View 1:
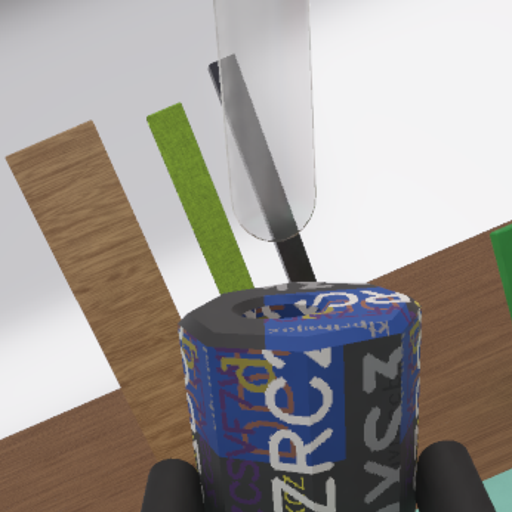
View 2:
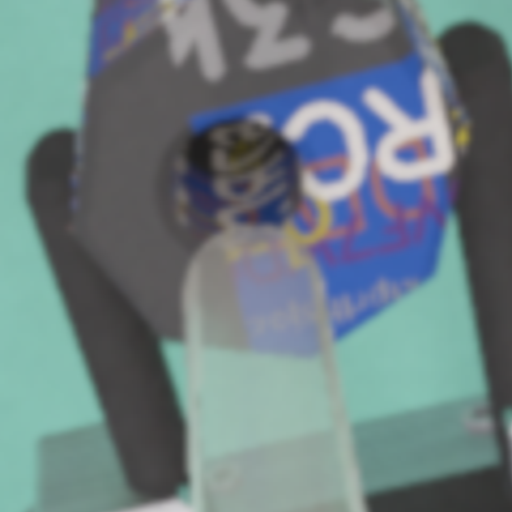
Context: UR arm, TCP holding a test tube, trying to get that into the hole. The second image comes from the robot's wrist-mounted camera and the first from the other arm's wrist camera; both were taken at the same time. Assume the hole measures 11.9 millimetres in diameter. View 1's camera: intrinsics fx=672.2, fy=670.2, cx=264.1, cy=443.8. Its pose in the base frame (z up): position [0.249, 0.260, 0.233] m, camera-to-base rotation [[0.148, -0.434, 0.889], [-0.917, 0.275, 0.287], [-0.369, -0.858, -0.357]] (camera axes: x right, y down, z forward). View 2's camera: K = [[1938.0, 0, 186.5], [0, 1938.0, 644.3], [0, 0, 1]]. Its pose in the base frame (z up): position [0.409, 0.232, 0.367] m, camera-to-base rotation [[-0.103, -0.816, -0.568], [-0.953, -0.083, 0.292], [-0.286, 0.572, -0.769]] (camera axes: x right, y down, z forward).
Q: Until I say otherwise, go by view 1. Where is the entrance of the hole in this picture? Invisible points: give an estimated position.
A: (280, 305)
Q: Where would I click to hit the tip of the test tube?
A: (276, 240)
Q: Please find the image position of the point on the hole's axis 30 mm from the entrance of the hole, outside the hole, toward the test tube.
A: (266, 71)
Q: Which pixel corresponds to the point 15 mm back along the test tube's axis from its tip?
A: (268, 118)
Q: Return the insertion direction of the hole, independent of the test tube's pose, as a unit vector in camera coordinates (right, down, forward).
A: [0.07, 0.90, 0.43]
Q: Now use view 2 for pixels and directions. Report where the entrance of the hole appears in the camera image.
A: (238, 189)
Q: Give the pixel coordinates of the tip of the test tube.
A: (250, 268)
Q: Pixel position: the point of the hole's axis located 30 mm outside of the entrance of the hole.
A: (254, 343)
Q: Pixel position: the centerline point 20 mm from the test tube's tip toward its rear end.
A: (263, 377)
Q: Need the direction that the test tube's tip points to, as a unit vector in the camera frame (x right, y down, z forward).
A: [-0.02, -0.57, 0.82]
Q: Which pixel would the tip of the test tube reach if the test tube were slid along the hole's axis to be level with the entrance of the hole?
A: (245, 222)
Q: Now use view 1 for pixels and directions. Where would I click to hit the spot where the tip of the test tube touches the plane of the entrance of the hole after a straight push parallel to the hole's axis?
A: (280, 311)
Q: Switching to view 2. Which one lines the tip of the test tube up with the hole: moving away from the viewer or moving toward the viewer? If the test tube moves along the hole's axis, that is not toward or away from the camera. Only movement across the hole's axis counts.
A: toward
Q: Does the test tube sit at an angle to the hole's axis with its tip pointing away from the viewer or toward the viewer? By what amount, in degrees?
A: 0 deg
